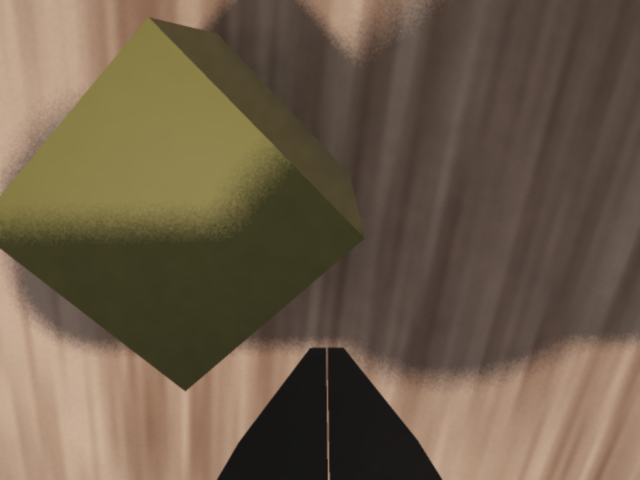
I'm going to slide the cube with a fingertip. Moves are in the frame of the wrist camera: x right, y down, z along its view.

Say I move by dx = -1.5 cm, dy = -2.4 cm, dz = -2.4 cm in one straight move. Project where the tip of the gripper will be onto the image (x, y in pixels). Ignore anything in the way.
(219, 226)

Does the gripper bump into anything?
Yes.
